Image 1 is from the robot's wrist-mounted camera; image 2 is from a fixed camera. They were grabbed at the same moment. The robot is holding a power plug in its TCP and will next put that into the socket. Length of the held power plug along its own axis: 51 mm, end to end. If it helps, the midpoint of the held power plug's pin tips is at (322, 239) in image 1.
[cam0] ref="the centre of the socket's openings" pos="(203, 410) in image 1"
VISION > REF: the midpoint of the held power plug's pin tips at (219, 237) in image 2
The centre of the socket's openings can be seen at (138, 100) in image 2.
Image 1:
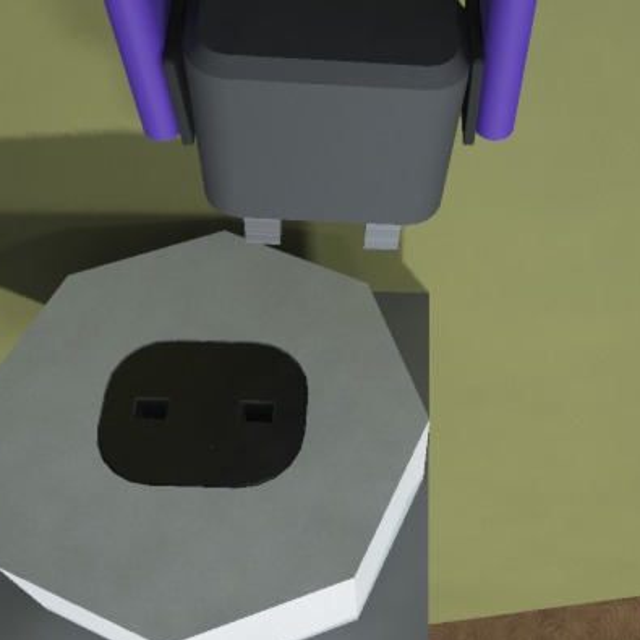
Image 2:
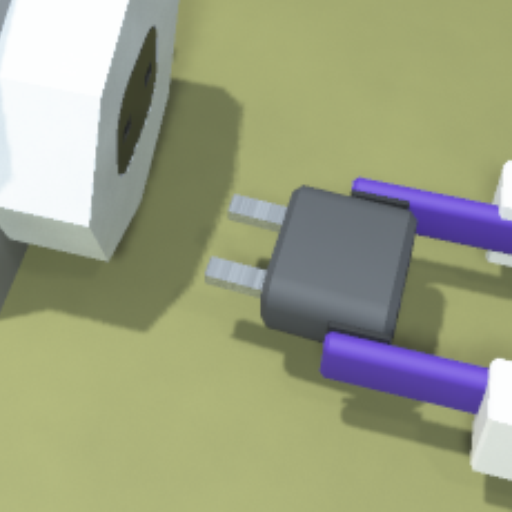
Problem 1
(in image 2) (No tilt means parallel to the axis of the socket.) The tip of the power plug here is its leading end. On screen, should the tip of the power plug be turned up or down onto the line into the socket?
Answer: down

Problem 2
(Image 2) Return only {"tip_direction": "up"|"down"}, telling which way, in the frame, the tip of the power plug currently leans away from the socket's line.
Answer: {"tip_direction": "up"}

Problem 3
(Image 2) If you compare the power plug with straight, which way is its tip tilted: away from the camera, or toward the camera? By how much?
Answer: Away from the camera, 4 degrees

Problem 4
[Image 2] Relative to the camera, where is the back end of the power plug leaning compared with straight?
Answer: Toward the camera

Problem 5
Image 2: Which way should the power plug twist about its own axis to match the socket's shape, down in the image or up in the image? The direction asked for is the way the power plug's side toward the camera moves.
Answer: up
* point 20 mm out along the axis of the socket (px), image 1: (185, 360)
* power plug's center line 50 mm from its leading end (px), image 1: (329, 24)
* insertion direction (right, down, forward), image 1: [0.00, 0.49, 0.87]
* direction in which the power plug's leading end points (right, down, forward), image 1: [-0.07, 0.45, 0.89]
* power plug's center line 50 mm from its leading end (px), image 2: (399, 284)
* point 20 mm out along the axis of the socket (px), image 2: (206, 113)
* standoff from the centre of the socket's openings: 30 mm
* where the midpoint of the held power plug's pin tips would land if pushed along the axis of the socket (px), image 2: (115, 214)
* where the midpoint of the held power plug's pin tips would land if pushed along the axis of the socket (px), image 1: (329, 326)

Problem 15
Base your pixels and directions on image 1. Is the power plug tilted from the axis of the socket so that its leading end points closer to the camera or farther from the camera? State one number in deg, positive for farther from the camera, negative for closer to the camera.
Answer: +3

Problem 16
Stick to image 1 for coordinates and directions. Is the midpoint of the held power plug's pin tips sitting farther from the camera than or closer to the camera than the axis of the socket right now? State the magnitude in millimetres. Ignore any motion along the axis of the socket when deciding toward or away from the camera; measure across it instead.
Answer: farther, 14 mm

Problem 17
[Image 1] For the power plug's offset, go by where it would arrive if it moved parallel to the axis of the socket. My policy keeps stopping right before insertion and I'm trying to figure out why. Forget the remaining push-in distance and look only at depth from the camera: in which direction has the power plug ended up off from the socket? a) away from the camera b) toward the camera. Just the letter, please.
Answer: a
